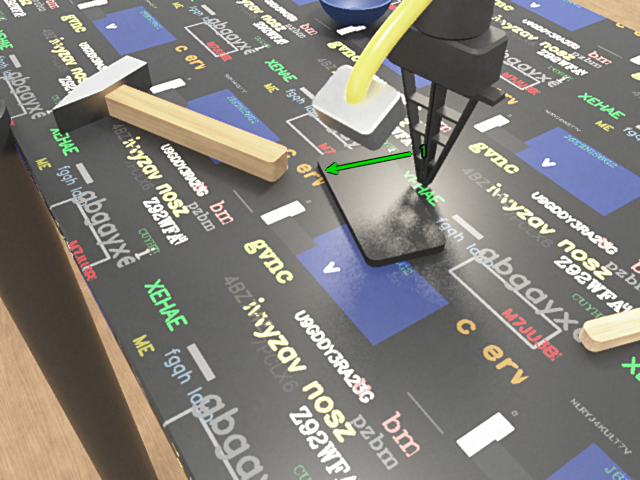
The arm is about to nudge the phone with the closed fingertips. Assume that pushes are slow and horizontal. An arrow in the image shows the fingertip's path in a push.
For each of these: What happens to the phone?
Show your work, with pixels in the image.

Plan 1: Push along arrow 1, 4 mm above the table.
Center of mass: (376, 200)
Path: (410, 153) to (328, 170)
Looking along the push, its line passes 53 mm right of the center of mass.
Pushing on the right turns it counterclockwise.
Answer: It slides, and turns counterclockwise by about 40° (seen from above).
